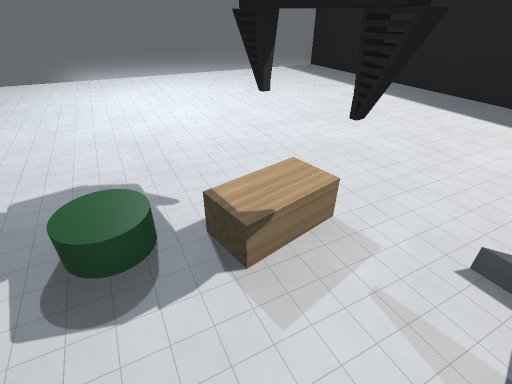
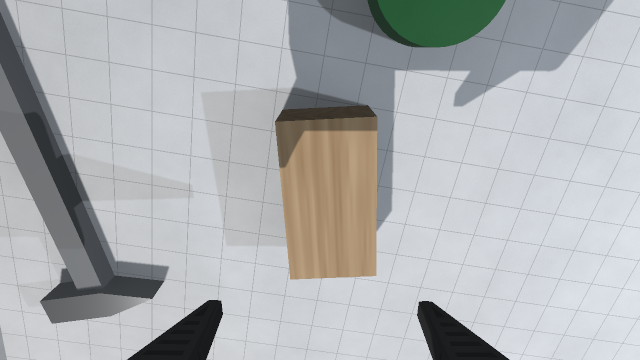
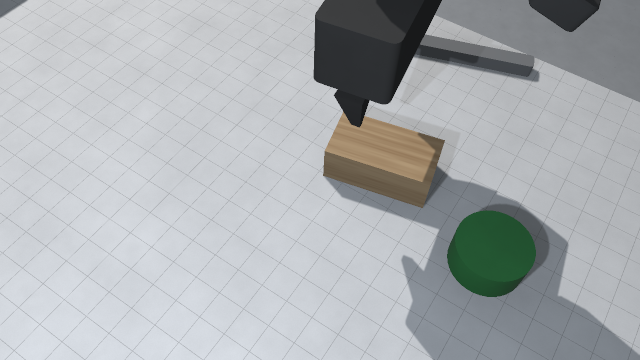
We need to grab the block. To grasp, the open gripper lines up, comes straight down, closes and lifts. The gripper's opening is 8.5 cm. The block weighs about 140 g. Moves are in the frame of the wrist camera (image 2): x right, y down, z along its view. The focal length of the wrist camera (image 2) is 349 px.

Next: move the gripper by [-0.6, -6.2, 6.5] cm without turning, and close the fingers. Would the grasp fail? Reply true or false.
false

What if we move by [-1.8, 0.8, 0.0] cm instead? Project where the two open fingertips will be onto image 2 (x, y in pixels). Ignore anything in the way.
[180, 324] and [375, 325]

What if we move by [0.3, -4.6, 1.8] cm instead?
[238, 198] and [412, 199]

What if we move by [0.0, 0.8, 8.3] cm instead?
[256, 273] and [383, 274]

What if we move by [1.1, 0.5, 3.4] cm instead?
[261, 293] and [421, 294]

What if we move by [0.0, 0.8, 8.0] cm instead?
[255, 276] and [384, 276]

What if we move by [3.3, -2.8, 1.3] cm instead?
[299, 237] and [478, 238]

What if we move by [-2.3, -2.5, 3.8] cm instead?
[199, 236] and [355, 237]

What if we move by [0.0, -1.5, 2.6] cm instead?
[236, 259] and [403, 260]
